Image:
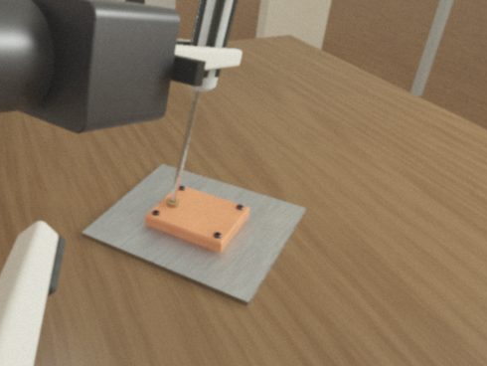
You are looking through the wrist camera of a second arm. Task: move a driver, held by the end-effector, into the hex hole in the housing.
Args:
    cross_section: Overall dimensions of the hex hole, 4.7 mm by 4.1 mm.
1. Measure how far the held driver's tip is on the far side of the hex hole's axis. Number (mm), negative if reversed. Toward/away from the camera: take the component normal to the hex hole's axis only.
-0.1
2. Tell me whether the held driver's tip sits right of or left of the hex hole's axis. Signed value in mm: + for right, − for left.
0.2
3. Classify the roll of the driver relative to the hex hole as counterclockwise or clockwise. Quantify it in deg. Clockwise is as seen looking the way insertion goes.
Hard to tell from this view: somewhere between 40 degrees clockwise and 33 degrees counterclockwise. I'd look again from closer, or from another side.
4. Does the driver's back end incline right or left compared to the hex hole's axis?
right
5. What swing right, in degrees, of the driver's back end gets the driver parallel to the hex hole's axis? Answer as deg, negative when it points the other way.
-8
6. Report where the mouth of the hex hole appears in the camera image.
(172,200)
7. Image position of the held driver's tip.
(172,200)
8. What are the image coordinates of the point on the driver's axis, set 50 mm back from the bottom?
(187,137)
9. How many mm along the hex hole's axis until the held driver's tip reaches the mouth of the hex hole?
0.4 mm
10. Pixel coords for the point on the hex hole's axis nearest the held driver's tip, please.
(172,200)
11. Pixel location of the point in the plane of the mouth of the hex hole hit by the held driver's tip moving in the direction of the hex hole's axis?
(172,200)
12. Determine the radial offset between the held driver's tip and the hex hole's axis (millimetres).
0.2 mm
